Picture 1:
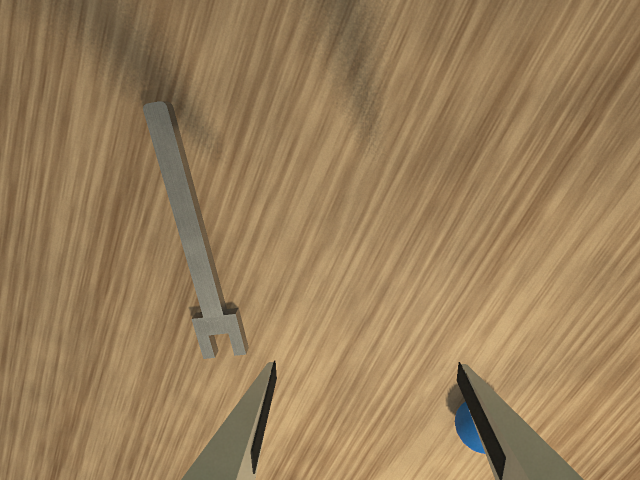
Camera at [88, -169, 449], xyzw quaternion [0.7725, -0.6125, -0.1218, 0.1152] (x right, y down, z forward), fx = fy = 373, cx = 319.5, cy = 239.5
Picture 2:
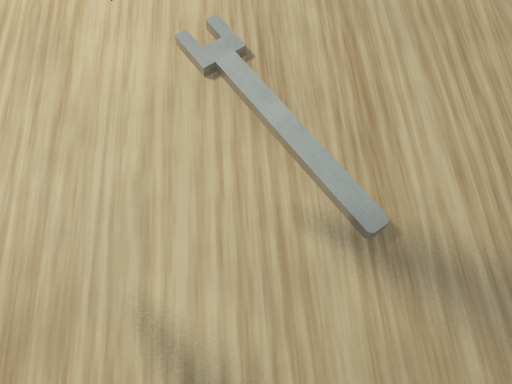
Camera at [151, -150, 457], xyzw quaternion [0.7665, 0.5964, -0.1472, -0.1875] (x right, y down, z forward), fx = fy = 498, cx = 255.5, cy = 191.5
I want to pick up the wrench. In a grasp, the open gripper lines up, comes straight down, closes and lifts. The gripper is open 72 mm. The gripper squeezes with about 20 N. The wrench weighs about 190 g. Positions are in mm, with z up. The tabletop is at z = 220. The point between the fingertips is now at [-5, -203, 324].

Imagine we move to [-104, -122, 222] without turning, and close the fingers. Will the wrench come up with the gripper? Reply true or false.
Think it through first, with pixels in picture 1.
Open fingertips: [167, 363] and [263, 364]
Their height above the table: 2 mm
Way in: clear.
Between the pads: nothing. They close 5 mm to the side of it.
Answer: false
